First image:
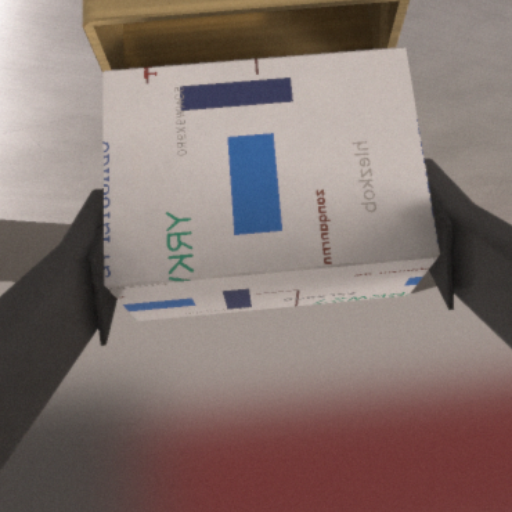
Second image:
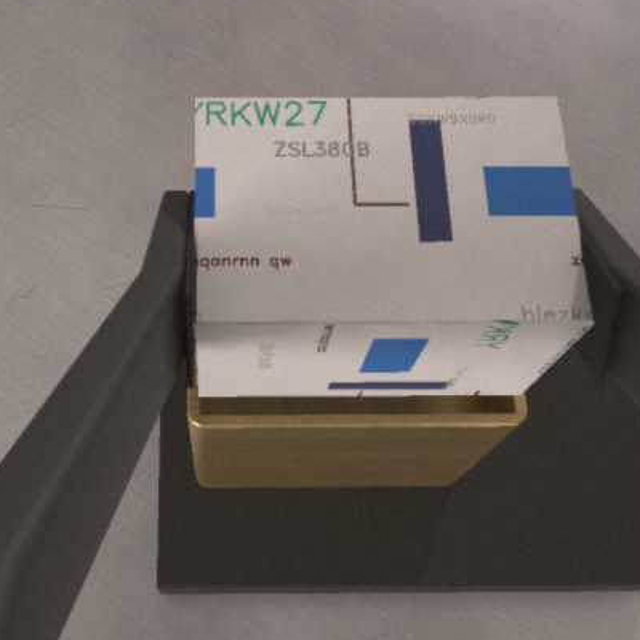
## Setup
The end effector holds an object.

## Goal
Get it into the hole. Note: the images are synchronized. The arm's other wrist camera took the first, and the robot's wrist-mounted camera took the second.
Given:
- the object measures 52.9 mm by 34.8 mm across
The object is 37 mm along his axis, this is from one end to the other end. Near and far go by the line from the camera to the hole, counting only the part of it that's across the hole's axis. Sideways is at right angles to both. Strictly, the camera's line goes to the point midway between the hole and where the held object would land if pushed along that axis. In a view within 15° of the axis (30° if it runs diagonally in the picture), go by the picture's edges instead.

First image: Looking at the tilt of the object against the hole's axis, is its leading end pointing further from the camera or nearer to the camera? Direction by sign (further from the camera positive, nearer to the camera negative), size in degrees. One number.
0.1

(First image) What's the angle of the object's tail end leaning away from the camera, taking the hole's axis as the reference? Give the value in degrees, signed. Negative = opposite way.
-0.1
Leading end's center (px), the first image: (257,95)
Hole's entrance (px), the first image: (250,56)
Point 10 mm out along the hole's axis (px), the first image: (254,103)
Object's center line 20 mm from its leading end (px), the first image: (266,196)
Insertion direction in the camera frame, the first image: [-0.10, -0.90, 0.42]
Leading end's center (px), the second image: (353,296)
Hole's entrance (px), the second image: (351,313)
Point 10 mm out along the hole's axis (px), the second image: (358,294)
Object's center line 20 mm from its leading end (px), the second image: (369,251)
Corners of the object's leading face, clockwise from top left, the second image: (199,205), (495,204), (519,395), (198,397)
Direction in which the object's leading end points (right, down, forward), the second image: [-0.01, 0.41, 0.91]
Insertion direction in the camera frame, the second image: [0.00, 0.41, 0.91]
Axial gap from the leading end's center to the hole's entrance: 8.4 mm
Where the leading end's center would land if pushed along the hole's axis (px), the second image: (347,313)
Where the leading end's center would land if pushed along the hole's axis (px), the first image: (253,56)
